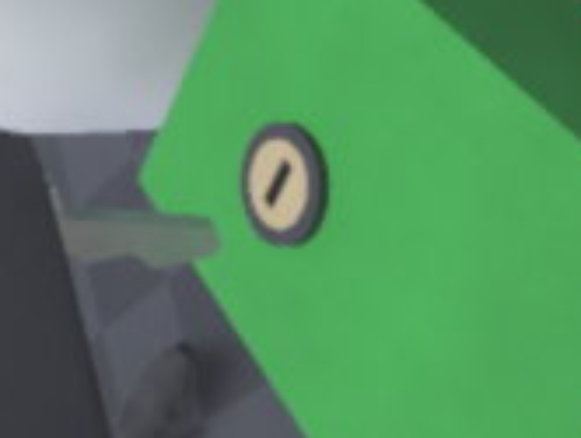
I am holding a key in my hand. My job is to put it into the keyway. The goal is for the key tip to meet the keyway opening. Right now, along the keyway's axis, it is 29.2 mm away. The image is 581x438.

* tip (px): (213, 244)
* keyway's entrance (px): (277, 183)
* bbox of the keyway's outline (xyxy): [263, 157, 293, 210]
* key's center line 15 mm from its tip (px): (128, 239)
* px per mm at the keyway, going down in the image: 6.3
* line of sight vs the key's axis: 46 degrees
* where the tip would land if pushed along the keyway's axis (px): (381, 248)

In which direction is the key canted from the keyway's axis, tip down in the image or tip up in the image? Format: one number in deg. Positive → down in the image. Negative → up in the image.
2

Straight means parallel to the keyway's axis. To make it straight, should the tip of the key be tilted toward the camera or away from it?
The tip should be tilted 8° toward the camera.

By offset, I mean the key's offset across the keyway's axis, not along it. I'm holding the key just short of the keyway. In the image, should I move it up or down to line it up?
up

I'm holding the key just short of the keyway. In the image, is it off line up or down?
down

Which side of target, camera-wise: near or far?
Near.
